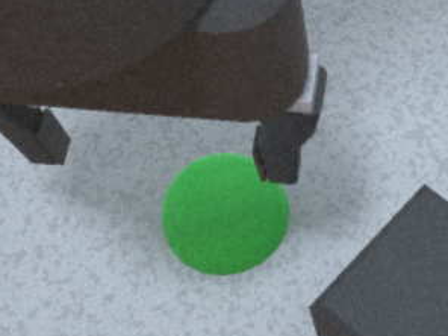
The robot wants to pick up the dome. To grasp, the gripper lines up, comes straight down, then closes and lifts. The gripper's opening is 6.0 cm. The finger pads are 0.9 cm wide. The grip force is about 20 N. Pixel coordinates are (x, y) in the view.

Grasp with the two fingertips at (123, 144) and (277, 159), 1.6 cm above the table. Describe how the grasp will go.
A finger catches its edge, and pushes it aside.
